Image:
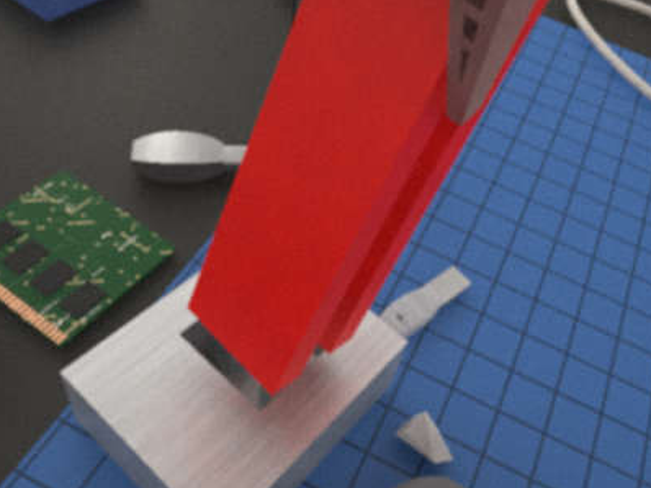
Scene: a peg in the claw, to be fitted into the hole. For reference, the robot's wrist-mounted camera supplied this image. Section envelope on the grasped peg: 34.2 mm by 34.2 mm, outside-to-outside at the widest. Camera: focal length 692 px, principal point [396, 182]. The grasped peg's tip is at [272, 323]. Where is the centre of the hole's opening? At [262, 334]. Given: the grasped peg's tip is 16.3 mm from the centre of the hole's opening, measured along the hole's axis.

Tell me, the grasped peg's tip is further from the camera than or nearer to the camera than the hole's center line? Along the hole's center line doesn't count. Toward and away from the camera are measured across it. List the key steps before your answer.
Tip at [272, 323], hole at [262, 334]
Gap along the axis ≈ 16.3 mm
Pushed straight in, it lands at [269, 351]
Its miss has a component of 16.9 px nearer to the camera
Scale that way ≈ 2.97 px/mm
Offset = 16.9 / 2.97 = 5.7 mm
So: nearer
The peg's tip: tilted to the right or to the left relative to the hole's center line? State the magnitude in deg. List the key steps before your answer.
Tip at [272, 323]
50 mm back along its center line: [336, 191]
If it were straight, that would be at [286, 211]
The difference has a component of 49.1 px to the right
At about 4.21 px/mm, that's 49.1 / 4.21 = 11.7 mm
Its upper end leans asin(11.7 / 50) = 14° that way, so its tip points to the left
So: 14° left
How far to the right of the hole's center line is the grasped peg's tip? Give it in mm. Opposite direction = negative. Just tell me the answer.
+2.7
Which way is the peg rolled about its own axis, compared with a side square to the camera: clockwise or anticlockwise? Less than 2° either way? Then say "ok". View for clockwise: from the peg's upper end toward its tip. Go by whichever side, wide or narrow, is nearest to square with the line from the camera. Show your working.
Across its tip, its midline runs from [233, 284] to [314, 365]
Square to the camera, that would run from [217, 298] to [327, 348]
So it's rolled about 26° clockwise
So: clockwise
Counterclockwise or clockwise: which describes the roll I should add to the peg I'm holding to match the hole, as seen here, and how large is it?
Counterclockwise, 2°.
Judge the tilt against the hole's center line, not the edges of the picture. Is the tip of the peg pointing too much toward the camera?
Yes
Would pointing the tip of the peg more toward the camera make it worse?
Yes
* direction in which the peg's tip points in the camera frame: [-0.40, 0.75, 0.52]
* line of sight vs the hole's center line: 30°
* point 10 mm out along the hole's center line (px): [263, 317]
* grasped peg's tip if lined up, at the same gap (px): [265, 305]
